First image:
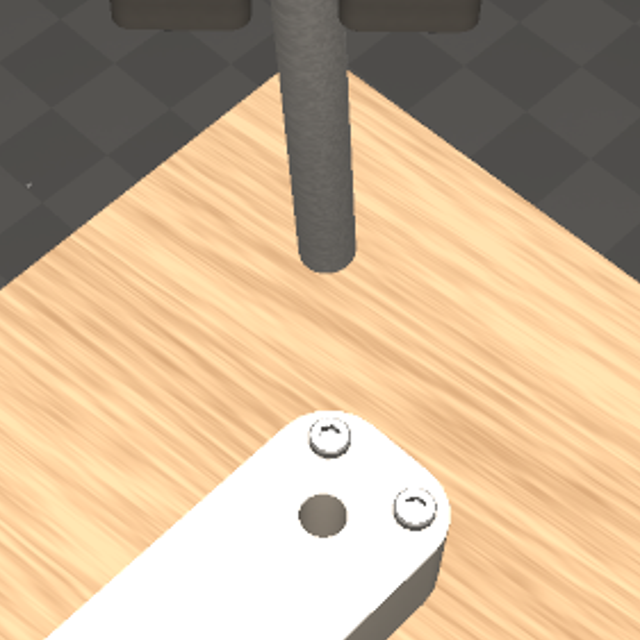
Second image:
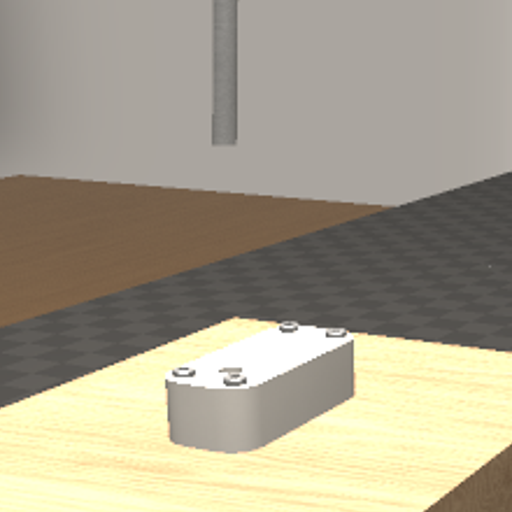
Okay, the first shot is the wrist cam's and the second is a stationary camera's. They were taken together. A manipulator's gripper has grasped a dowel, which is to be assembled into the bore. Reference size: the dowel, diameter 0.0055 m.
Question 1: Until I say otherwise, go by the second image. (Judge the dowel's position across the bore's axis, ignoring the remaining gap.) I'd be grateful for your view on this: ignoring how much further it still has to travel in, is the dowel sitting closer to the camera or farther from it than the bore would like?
closer
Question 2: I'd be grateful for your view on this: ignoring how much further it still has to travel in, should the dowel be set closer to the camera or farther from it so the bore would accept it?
farther
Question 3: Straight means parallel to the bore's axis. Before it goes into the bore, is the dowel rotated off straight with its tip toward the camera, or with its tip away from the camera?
It's rotated with its tip toward the camera.
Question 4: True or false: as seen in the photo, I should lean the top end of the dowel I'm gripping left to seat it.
True
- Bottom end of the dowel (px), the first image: (327, 248)
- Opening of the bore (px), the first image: (323, 515)
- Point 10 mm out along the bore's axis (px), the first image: (325, 478)
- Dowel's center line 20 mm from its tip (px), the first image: (317, 122)
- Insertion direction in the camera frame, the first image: [0.01, 0.46, 0.89]
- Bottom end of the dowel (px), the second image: (224, 145)
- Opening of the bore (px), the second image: (231, 370)
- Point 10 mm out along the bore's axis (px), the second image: (228, 330)
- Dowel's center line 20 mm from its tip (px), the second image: (225, 54)
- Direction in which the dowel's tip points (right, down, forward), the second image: [-0.04, 0.97, 0.23]
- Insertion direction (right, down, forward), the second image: [0.00, 0.95, 0.32]
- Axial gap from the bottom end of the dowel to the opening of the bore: 5.39 cm
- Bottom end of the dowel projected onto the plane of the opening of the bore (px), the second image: (236, 371)
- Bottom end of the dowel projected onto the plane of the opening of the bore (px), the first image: (315, 504)
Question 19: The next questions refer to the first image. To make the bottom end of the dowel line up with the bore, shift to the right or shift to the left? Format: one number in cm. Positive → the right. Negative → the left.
0.11
